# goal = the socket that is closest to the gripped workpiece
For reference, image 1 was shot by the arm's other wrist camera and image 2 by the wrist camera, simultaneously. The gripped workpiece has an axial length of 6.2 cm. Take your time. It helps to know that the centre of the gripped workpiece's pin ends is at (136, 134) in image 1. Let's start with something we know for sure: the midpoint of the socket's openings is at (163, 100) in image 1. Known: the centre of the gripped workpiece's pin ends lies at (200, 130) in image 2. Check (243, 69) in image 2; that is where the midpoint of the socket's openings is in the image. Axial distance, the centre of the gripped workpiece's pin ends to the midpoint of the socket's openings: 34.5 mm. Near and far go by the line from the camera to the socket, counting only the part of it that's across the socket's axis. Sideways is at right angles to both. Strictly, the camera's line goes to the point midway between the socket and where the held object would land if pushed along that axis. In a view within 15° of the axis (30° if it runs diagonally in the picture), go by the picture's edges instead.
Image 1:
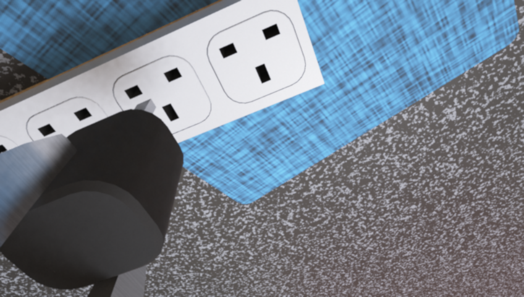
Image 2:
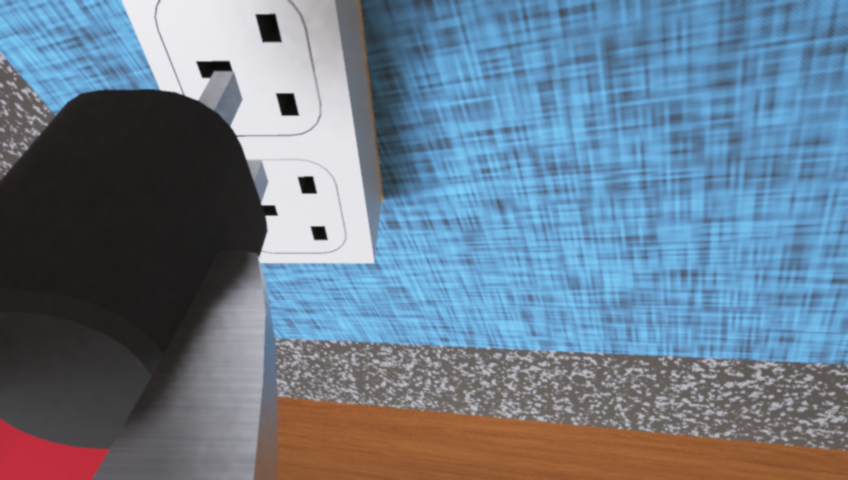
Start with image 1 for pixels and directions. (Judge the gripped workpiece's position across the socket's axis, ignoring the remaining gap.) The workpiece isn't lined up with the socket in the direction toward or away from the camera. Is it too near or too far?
Too far
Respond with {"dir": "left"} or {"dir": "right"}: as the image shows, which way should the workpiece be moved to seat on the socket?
{"dir": "right"}
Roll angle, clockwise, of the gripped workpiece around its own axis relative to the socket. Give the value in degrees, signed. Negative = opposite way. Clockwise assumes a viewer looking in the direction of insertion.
0
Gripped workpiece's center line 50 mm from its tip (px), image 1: (93, 215)
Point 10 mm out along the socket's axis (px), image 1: (159, 108)
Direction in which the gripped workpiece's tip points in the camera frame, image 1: [-0.07, -0.51, 0.86]
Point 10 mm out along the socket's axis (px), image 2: (233, 89)
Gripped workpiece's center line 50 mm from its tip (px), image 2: (100, 323)
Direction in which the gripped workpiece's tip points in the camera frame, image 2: [0.03, -0.73, 0.69]
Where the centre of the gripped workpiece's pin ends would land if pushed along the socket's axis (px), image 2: (241, 51)
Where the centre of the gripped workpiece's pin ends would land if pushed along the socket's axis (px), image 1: (153, 102)
